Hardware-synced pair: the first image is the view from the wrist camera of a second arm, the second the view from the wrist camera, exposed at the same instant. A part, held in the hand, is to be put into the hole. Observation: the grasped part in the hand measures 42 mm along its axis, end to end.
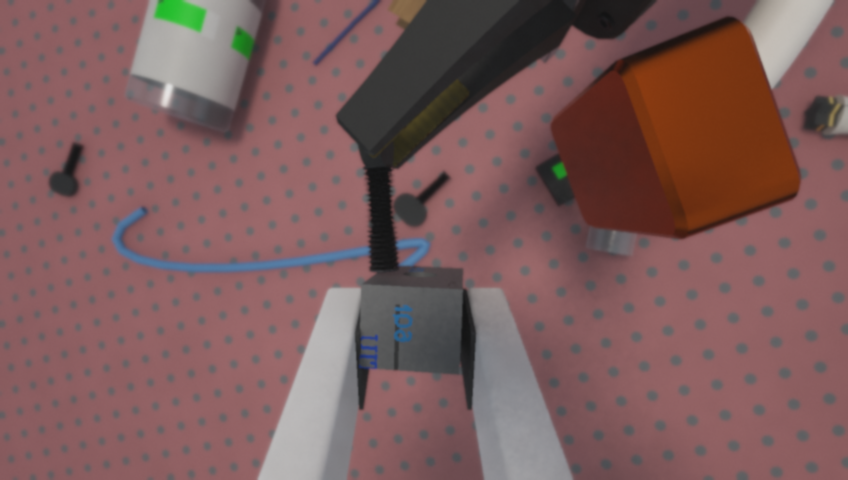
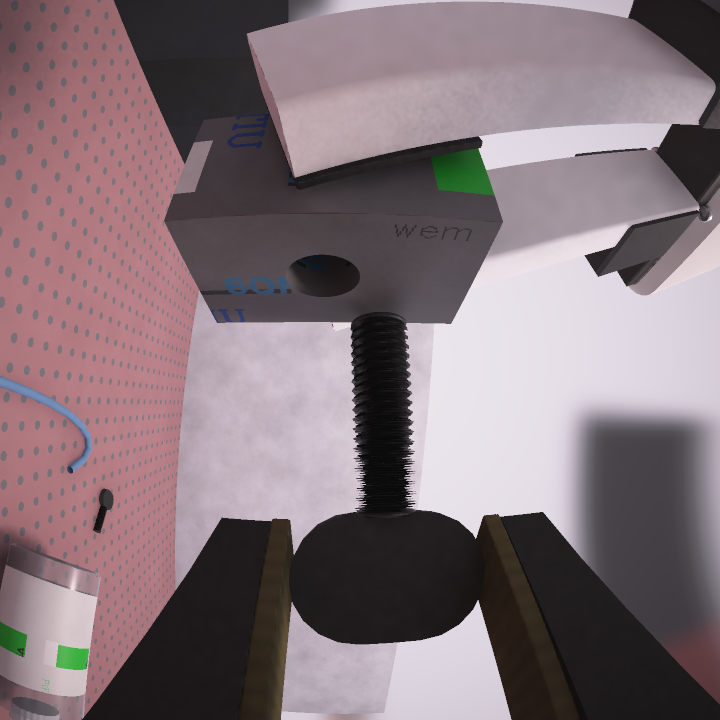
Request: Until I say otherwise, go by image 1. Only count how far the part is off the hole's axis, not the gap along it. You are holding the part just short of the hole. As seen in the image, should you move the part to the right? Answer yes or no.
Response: Yes
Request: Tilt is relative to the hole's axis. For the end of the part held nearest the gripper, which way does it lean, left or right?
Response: left
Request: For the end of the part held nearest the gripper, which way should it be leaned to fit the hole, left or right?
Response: right
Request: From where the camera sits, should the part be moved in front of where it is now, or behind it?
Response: behind
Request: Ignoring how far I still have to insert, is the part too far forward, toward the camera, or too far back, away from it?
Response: It's too far forward.
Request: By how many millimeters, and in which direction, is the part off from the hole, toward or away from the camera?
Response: 6.4 mm toward the camera
